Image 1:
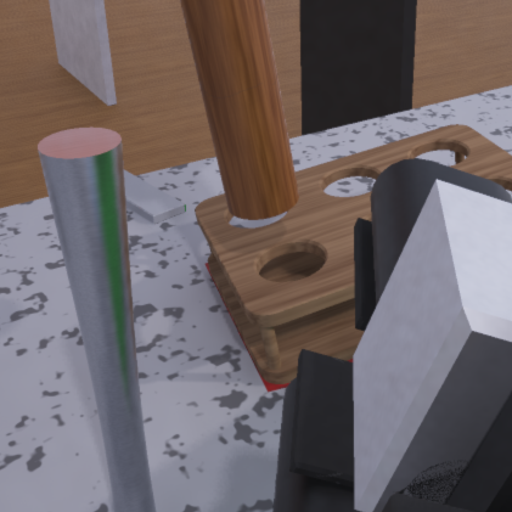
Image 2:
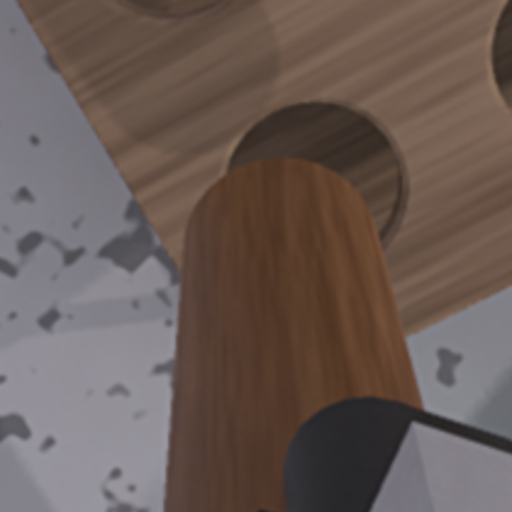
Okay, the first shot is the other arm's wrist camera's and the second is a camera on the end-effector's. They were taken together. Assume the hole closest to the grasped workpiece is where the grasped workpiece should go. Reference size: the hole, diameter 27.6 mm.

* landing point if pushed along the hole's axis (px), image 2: [274, 192]
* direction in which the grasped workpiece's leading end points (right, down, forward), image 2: [-0.01, -0.48, 0.88]
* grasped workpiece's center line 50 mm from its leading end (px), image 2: [295, 412]
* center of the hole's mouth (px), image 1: [290, 259]
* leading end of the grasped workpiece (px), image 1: [263, 200]
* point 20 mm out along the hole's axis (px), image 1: [282, 216]
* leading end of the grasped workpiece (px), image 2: [280, 253]
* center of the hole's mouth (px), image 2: [313, 192]
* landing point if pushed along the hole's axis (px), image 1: [275, 260]

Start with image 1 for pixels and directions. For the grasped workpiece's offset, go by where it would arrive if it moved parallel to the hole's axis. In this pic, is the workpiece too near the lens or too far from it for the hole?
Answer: Too far

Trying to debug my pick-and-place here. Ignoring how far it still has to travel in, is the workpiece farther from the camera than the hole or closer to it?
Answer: Farther
